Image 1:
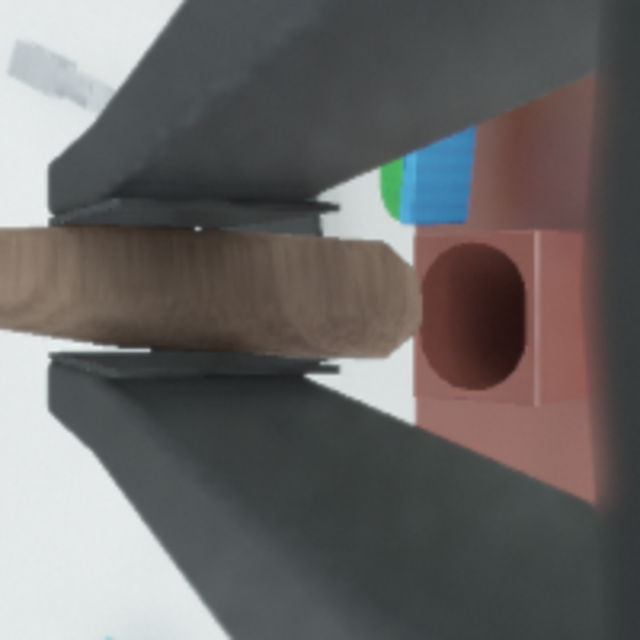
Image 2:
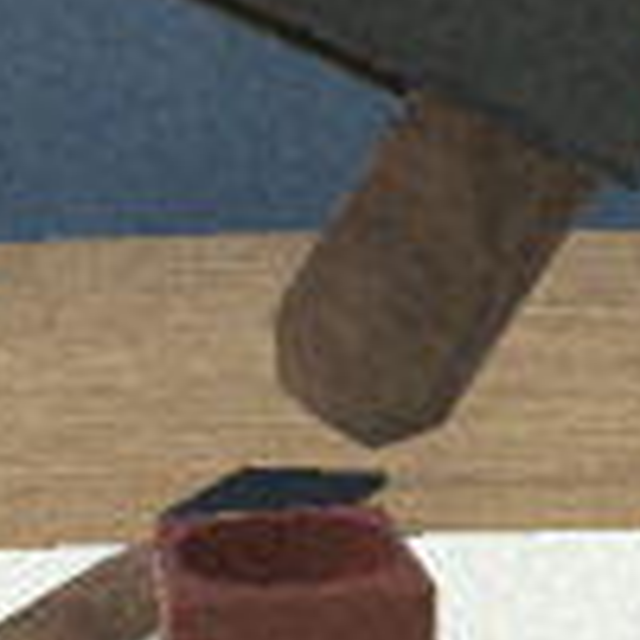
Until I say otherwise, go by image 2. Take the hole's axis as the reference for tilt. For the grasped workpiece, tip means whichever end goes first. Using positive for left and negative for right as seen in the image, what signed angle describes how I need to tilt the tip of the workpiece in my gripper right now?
-34°

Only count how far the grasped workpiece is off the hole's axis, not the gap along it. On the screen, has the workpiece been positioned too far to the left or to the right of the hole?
It has been positioned too far to the right.

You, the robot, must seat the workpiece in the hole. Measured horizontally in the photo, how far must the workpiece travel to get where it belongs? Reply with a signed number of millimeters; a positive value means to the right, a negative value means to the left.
-3.4 mm

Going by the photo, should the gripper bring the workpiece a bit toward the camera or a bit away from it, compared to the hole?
A bit away from the camera, 1.7 mm.

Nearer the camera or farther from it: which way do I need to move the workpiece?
Farther from it.
